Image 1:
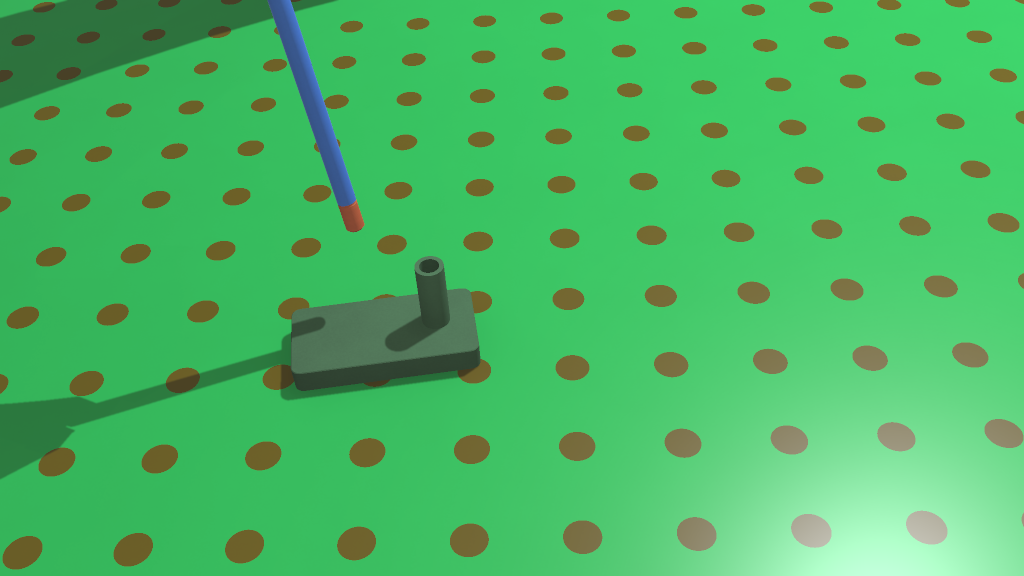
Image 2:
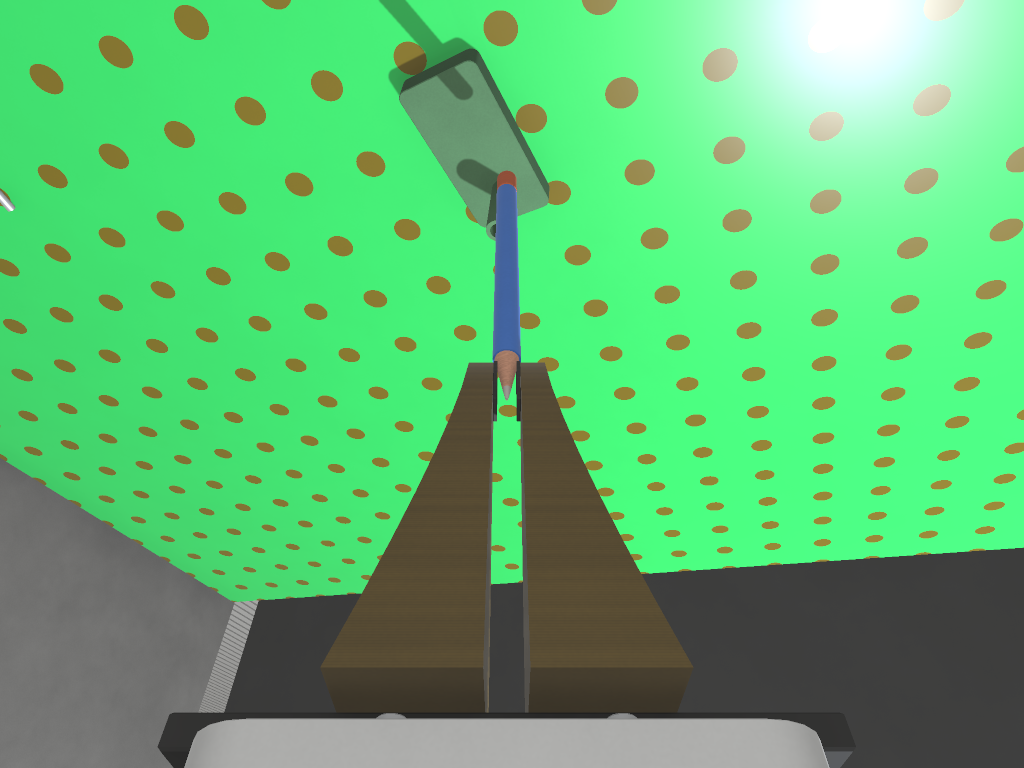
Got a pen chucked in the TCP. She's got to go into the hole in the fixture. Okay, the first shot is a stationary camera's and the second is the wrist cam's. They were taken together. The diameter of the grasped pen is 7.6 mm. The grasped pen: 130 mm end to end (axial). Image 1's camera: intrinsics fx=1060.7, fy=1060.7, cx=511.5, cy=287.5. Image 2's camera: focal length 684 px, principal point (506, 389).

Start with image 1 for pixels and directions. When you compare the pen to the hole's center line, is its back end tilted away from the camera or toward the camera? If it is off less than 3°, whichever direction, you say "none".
away
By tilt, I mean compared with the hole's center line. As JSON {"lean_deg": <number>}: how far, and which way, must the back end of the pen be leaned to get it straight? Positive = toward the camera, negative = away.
{"lean_deg": 9.0}
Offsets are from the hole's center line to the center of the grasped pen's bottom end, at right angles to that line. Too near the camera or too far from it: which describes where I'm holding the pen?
Too far from it.
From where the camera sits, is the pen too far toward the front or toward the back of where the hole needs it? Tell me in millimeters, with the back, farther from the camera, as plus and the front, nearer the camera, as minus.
+20 mm
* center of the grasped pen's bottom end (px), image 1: (355, 228)
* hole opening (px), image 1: (429, 265)
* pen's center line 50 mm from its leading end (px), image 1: (318, 118)
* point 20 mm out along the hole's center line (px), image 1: (423, 227)
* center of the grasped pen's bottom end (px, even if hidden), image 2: (506, 178)
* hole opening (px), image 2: (499, 231)
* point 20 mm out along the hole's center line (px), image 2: (495, 261)
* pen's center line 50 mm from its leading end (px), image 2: (506, 241)
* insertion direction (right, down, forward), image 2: [0.07, -0.78, 0.62]
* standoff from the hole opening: 9 mm
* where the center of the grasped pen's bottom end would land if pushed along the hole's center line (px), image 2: (508, 166)
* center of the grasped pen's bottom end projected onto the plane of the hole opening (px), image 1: (359, 244)
